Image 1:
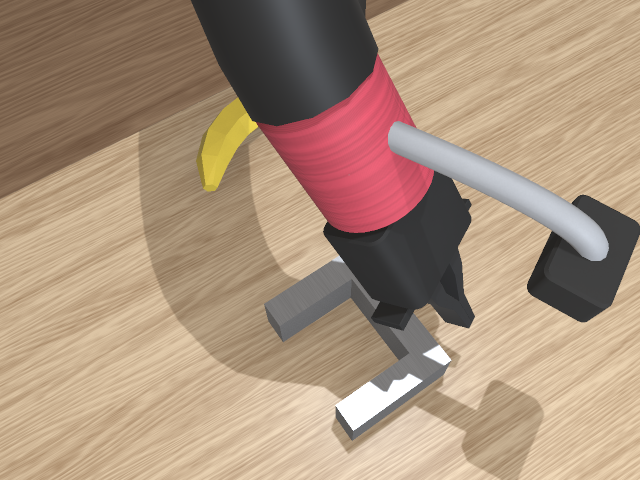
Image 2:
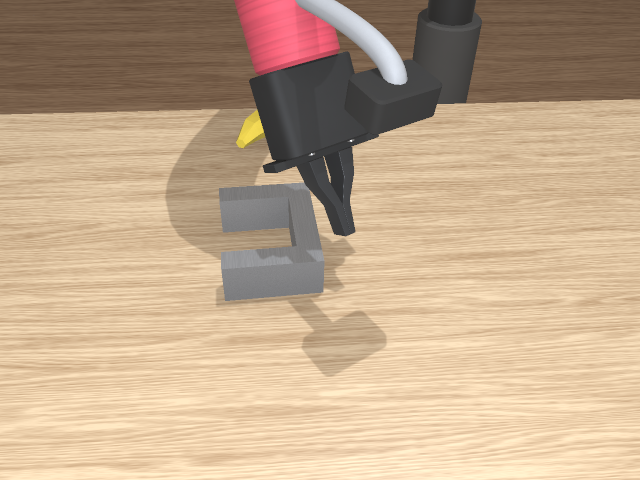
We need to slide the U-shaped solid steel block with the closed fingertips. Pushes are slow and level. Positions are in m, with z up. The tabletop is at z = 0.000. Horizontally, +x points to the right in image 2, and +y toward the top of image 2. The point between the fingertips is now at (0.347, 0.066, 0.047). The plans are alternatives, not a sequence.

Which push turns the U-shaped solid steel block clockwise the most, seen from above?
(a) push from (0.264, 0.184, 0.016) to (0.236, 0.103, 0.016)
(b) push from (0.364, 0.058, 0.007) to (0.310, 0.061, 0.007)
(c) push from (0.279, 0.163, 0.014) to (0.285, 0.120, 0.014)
(b)
